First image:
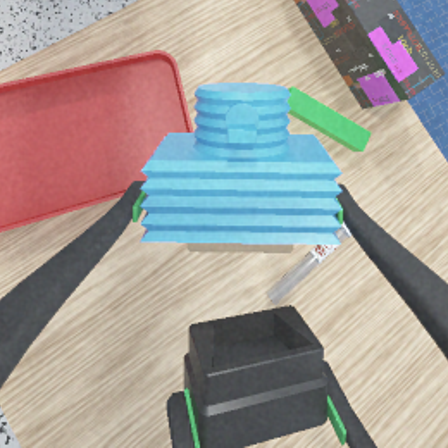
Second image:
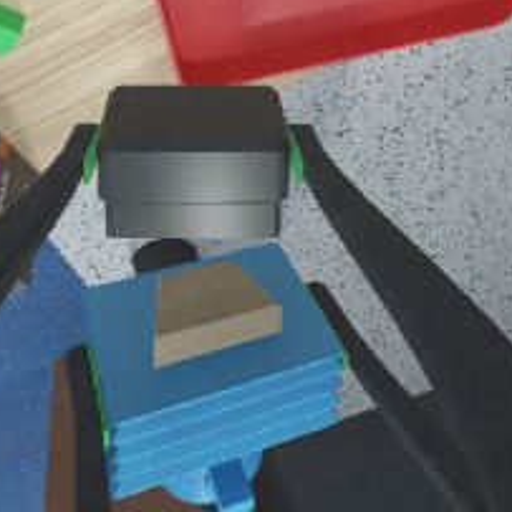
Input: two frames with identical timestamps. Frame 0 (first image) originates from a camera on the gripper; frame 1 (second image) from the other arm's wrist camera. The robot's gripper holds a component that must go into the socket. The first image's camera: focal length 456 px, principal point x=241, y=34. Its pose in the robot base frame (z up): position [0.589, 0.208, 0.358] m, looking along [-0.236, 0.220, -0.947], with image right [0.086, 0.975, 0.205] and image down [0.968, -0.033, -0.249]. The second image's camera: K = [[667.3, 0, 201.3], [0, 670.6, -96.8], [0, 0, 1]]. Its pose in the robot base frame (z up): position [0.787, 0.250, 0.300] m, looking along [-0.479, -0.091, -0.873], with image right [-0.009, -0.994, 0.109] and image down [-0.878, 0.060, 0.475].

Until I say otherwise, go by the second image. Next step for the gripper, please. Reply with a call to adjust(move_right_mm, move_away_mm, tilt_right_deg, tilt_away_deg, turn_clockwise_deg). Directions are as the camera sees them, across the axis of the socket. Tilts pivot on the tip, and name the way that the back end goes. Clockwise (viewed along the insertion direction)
adjust(-3.6, -4.8, 0, 0, -18)
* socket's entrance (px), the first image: x=254, y=335
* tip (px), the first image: x=240, y=239
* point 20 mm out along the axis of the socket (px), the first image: x=255, y=274
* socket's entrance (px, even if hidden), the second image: x=193, y=202
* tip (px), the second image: x=207, y=292
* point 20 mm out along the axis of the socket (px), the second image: x=193, y=274
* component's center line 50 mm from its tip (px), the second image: x=205, y=447
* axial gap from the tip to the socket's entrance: 29.8 mm
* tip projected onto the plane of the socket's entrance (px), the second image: x=208, y=189
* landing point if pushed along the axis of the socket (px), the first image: x=239, y=328
